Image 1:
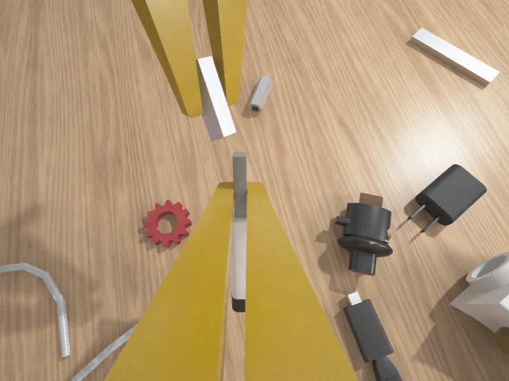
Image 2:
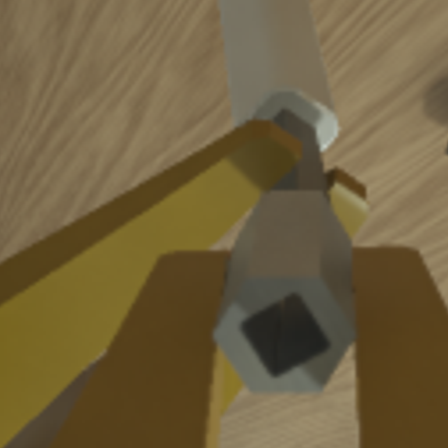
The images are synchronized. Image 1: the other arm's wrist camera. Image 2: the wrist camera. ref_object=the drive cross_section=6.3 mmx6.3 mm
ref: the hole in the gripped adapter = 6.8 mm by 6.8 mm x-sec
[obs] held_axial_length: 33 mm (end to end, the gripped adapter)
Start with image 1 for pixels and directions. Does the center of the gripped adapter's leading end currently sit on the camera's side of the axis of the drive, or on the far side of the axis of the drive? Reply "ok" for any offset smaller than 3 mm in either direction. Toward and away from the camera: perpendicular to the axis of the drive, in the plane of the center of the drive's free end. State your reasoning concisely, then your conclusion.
Image 1: leading end at (223, 136), drive at (239, 154)
Image 2: leading end at (293, 239), drive at (309, 261)
Let g be the gap along the axis, d the offset away from image 1's camera, and s the offset to the right in image 1
s ≈ -7.1 mm
In image 1 it looks 8.1 mm out along the axis: 0.94 g + 0.35 d + 0.01 s = 8.1
In image 2 it looks -2.9 mm out along the axis: 0.6 g - 0.57 d + 0.56 s = -2.9
Solving: g = 6.7 mm, d = 5.2 mm
Answer: Far side
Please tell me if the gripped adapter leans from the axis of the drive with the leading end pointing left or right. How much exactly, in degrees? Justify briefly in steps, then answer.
Leading end at (223, 136)
30 mm back along its center line: (200, 68)
If it were straight, that would be at (219, 65)
The difference has a component of 20.2 px left
At about 2.41 px/mm, that's 20.2 / 2.41 = 8.4 mm
Its rear end leans asin(8.4 / 30) = 16° that way, so its leading end points right
Answer: Right, 16 degrees
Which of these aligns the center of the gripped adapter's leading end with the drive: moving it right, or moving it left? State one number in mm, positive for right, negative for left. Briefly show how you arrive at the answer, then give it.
Leading end at (223, 136), drive at (239, 154)
Gap along the axis ≈ 6.8 mm
Pushed straight on, it lands at (224, 150)
Its miss has a component of 15.5 px left
Scale that way ≈ 2.19 px/mm
Offset = 15.5 / 2.19 = 7.1 mm
Answer: 7.1
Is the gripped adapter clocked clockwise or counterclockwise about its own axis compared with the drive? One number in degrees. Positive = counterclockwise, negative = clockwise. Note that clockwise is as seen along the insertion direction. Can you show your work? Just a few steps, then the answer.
Across its leading end, its midline runs from (211, 139) to (235, 133)
Matched to the drive, that would run from (209, 140) to (236, 132)
So it's rolled about 20° clockwise
Answer: -20
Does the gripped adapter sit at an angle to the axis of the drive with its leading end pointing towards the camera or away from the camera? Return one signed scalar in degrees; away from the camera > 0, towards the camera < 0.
-12
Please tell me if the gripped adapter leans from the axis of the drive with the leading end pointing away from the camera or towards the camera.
Towards
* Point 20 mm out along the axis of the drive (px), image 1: (238, 109)
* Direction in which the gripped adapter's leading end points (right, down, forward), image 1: [0.30, 0.91, 0.28]
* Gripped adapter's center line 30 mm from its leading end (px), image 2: (285, 325)
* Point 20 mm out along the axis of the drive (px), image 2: (327, 362)
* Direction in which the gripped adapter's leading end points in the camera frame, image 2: [-0.03, -0.34, 0.94]
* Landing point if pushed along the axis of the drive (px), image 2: (288, 207)
